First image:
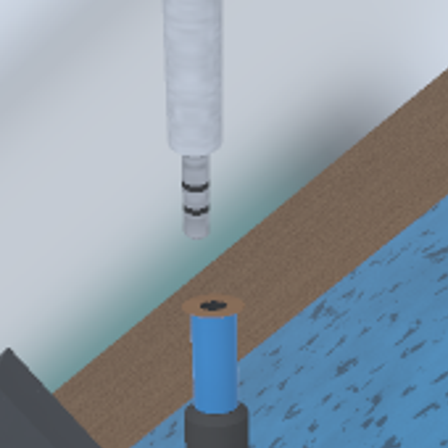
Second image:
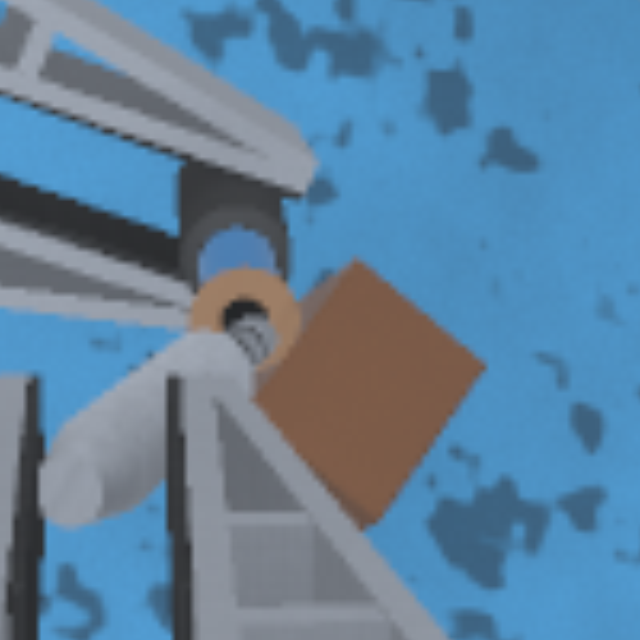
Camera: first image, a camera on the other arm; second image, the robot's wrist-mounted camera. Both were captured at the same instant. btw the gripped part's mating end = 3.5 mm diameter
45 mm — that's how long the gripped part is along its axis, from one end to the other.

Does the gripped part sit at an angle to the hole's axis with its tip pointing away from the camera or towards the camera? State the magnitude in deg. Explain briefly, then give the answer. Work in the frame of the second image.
Tip at (256, 337)
30 mm back along its center line: (141, 431)
If it were straight, that would be at (277, 481)
The difference has a component of 60.0 px towards the camera
At about 14.49 px/mm, that's 60.0 / 14.49 = 4.1 mm
Its rear end leans asin(4.1 / 30) = 8° that way, so its tip points away from the camera
=> 8 degrees away
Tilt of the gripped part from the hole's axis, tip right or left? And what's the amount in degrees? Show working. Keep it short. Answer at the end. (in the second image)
Tip at (256, 337)
30 mm back along its center line: (141, 431)
If it were straight, that would be at (277, 481)
The difference has a component of 127.7 px left
At about 15.47 px/mm, that's 127.7 / 15.47 = 8.3 mm
Its rear end leans asin(8.3 / 30) = 16° that way, so its tip points right
=> 16 degrees right
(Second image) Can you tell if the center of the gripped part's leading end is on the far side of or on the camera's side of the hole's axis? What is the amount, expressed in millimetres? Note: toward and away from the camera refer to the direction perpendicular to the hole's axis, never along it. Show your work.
The second image: tip at (256, 337), hole at (244, 320)
The first image: tip at (196, 234), hole at (213, 305)
Let g be the gap along the axis, d the offset away from the second image's camera, and s the offset to the right in the second image
s ≈ 0.7 mm
In the second image it looks 1.4 mm out along the axis: 0.31 g + 0.95 d = 1.4
In the first image it looks 9.4 mm out along the axis: 0.93 g + 0.18 d + 0.32 s = 9.4
Solving: g = 10.2 mm, d = -1.9 mm
=> 1.9 mm to the camera's side
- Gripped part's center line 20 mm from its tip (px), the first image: (194, 97)
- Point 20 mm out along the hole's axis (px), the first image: (209, 160)
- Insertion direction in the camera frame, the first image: [0.02, 0.87, 0.49]
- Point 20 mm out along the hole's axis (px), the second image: (255, 405)
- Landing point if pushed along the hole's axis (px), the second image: (250, 296)
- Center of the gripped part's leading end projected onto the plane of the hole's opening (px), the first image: (199, 307)
